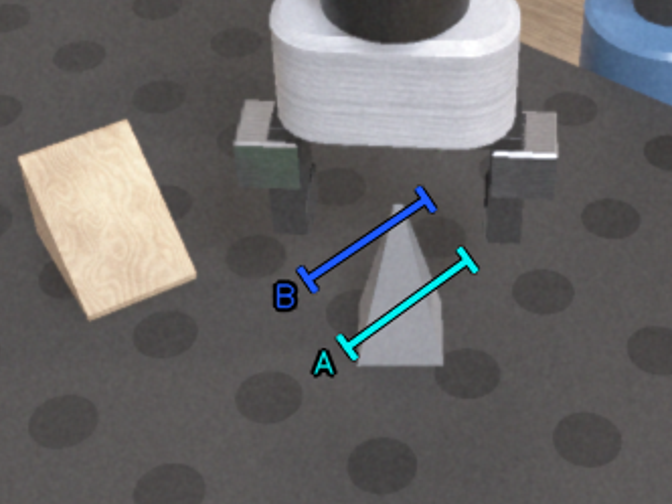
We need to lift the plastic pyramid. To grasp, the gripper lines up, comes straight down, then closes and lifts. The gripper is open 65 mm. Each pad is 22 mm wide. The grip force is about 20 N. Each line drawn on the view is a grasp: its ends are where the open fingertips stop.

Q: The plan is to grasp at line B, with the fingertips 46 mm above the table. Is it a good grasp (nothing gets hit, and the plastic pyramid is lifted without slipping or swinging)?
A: No
